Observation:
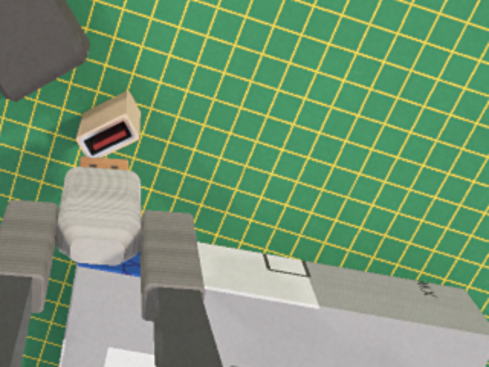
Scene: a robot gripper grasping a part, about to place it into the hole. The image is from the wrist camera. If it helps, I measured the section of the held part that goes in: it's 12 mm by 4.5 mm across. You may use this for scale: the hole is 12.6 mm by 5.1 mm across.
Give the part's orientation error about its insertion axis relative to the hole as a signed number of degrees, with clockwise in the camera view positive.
32.5°
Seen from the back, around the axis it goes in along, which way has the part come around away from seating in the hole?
Clockwise
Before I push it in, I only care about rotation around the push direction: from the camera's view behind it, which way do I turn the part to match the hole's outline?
Counterclockwise
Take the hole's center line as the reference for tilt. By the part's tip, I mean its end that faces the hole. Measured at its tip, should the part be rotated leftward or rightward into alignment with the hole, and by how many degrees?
Rightward, 1.8°
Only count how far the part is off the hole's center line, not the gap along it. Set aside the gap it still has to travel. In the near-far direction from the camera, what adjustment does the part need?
Move it nearer the camera.
